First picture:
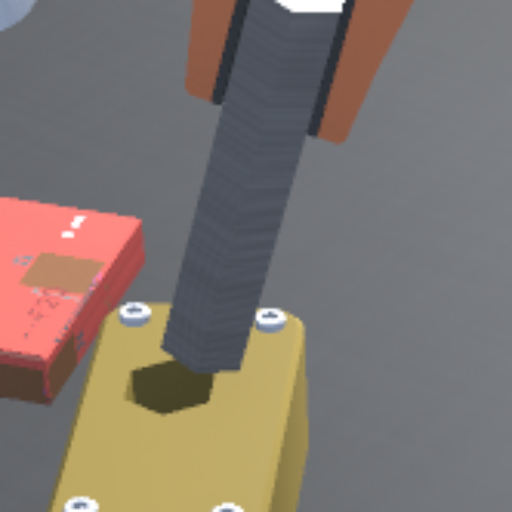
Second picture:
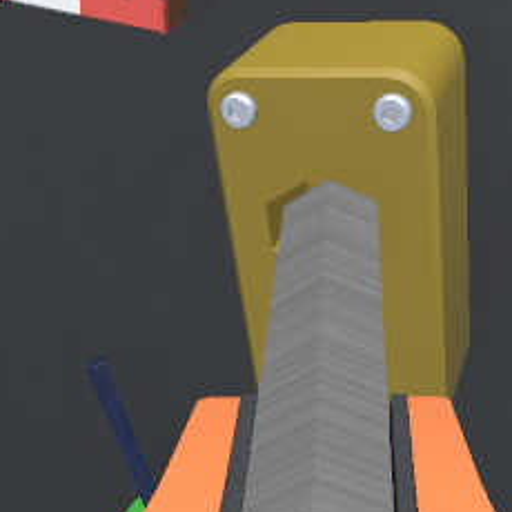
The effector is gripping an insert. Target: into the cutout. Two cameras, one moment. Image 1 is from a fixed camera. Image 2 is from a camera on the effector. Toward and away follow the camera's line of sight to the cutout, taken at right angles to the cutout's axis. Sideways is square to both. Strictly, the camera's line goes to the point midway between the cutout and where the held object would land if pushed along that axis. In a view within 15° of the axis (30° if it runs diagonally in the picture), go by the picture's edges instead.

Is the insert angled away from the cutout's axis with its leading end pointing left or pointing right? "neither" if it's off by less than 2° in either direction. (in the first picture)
Left
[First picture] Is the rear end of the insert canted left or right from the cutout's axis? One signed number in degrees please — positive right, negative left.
15
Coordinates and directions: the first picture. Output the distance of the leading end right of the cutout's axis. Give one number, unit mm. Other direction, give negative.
5.7
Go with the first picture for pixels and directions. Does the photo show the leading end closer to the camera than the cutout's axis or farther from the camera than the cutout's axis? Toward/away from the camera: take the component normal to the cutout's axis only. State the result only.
Farther
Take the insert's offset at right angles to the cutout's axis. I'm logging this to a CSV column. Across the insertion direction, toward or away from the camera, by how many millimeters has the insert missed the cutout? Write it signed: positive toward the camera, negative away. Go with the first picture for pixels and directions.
-2.3
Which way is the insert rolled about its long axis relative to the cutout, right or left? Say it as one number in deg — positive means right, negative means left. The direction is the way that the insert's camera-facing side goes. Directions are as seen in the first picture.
-1
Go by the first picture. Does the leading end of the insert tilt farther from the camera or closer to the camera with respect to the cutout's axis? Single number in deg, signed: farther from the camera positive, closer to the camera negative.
3
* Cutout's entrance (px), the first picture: (169, 386)
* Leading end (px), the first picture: (203, 346)
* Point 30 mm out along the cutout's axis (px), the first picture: (156, 217)
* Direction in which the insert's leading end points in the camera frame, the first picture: [-0.26, 0.68, 0.69]
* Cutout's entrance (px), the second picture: (311, 229)
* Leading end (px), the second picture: (332, 227)
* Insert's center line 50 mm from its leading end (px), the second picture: (323, 476)
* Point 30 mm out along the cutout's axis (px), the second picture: (234, 344)
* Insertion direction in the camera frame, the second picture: [0.28, -0.53, 0.80]
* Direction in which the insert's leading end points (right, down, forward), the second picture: [0.01, -0.53, 0.85]
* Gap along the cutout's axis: 5.4 mm
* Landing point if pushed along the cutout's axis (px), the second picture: (343, 210)
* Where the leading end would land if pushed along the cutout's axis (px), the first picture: (205, 375)
